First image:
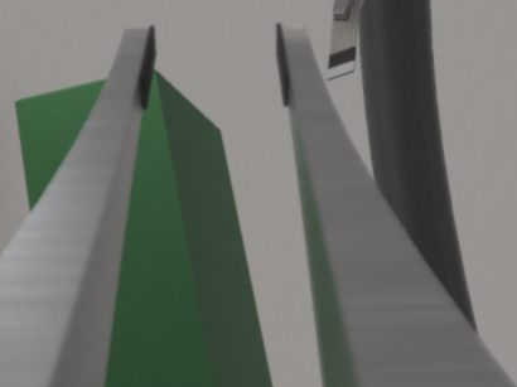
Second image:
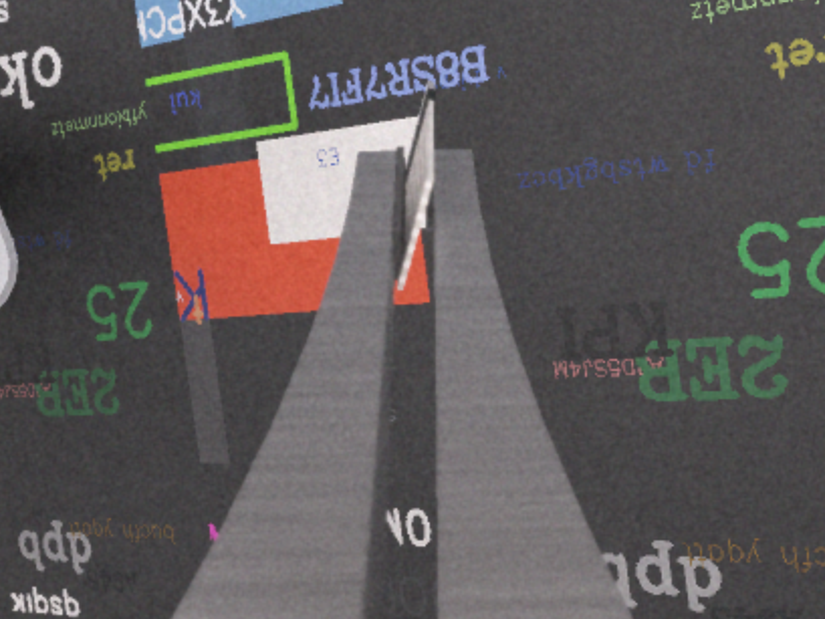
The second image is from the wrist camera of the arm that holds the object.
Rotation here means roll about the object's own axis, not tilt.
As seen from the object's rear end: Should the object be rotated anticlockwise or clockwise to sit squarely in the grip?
anticlockwise
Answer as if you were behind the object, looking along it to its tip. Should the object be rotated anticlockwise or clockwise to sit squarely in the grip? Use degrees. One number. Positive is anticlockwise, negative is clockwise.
16.0
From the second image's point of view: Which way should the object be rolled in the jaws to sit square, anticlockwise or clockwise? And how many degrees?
anticlockwise, 16.0 degrees
